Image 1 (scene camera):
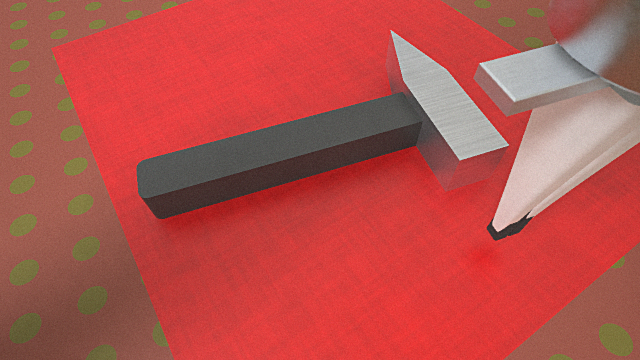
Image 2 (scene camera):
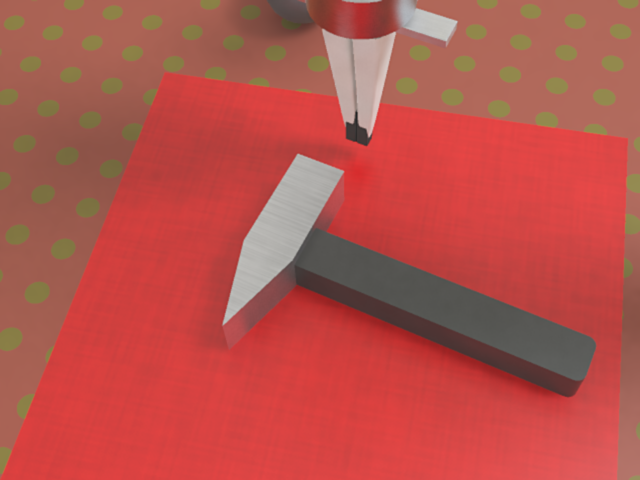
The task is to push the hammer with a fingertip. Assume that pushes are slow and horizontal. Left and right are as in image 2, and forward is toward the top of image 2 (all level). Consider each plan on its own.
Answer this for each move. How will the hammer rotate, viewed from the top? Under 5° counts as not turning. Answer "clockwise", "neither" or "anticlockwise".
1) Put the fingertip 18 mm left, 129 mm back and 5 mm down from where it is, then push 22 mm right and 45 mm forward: anticlockwise
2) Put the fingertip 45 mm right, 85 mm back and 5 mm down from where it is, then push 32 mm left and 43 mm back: clockwise
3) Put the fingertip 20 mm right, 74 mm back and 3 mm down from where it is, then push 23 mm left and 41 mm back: clockwise
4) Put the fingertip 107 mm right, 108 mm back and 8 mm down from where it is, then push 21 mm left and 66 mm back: clockwise
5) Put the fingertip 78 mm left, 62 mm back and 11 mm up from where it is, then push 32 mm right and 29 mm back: anticlockwise
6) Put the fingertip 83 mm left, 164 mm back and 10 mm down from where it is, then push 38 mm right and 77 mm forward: clockwise
